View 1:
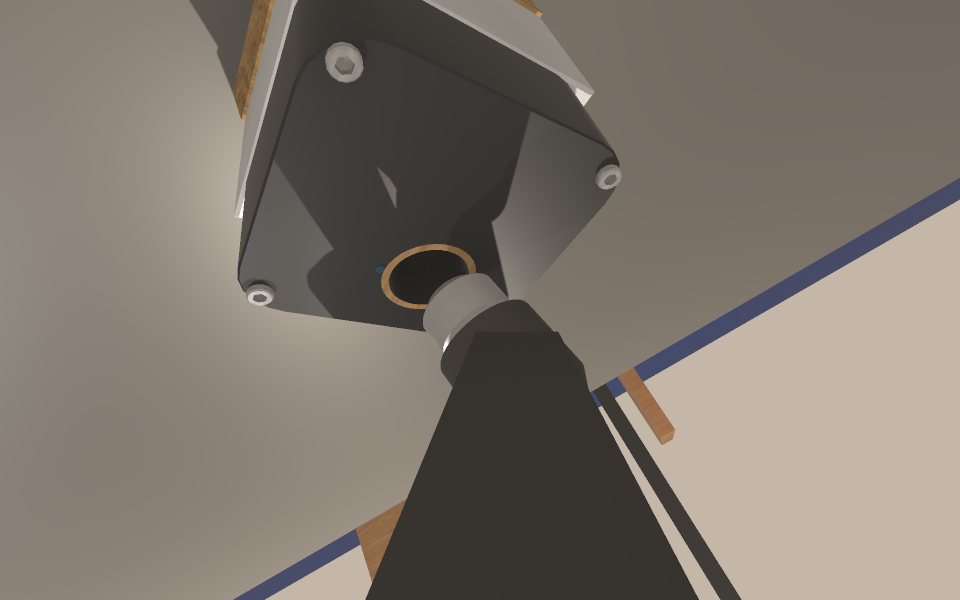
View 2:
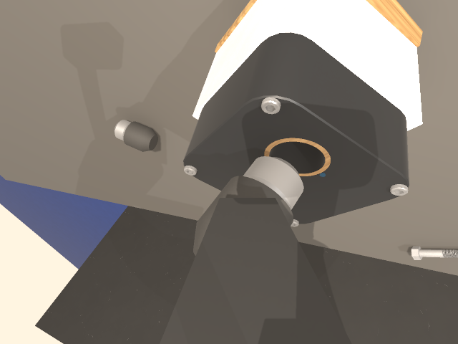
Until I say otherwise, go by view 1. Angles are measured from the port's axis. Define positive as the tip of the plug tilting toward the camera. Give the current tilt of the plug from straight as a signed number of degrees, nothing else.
3

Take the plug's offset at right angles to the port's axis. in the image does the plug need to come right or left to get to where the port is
left

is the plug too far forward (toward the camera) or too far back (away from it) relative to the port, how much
too far back, 0.6 mm

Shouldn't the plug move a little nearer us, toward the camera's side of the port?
Yes

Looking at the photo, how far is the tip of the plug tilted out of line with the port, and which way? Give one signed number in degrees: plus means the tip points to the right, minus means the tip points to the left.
-21°
